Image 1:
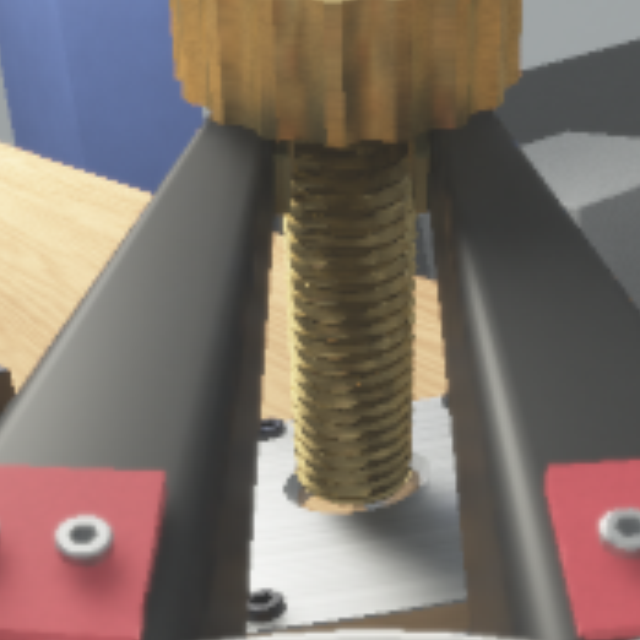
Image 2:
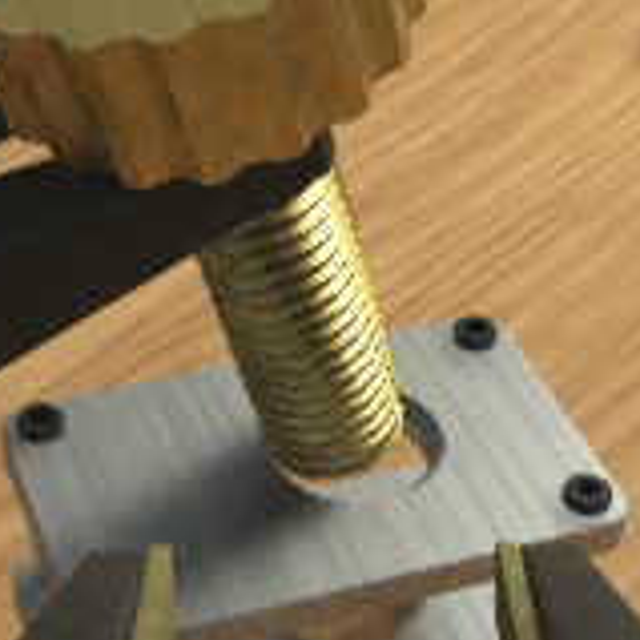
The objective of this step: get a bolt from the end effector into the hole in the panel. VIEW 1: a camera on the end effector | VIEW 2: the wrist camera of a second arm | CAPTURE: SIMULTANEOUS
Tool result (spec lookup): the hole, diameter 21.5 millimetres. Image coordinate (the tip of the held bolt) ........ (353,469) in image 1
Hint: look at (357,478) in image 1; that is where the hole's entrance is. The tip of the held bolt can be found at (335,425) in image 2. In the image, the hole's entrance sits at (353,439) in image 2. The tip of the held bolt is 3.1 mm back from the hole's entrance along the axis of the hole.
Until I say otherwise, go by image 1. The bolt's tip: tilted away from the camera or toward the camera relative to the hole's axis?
away
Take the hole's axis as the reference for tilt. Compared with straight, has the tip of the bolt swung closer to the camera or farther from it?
farther
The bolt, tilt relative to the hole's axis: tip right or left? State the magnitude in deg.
left, 6 deg
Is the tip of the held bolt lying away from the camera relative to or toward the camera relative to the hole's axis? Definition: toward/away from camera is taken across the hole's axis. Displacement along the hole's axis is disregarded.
toward
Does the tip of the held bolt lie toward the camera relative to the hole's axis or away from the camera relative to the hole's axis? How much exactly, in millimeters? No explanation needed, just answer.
toward, 2.8 mm
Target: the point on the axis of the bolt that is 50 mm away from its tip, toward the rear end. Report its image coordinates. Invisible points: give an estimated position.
(349,219)
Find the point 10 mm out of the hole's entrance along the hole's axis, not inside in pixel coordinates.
(348,426)
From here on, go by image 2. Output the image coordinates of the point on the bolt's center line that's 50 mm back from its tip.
(256,180)
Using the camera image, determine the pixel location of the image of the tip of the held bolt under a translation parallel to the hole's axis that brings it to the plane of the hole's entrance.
(334,442)
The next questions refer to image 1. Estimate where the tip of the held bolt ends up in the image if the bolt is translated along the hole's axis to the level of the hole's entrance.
(356,485)
